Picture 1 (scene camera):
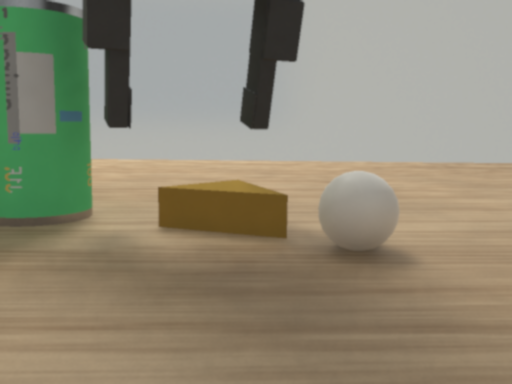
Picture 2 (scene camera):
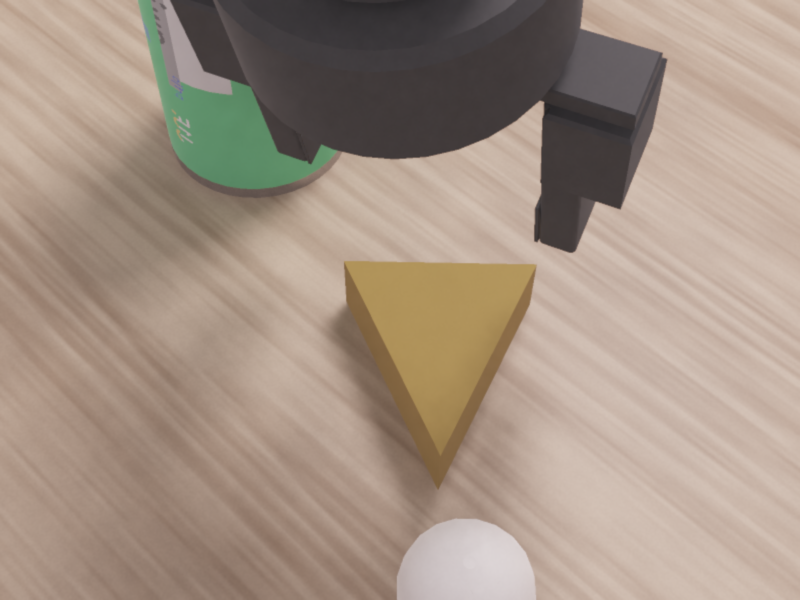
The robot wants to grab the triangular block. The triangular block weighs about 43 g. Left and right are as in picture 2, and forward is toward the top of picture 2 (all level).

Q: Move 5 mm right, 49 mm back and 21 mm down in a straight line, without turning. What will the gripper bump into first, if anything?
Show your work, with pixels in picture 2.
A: Path of the gripper's tip: (432, 174) to (452, 352)
Height above the table: 57 mm to 36 mm
Nothing is in the way.
Answer: Nothing
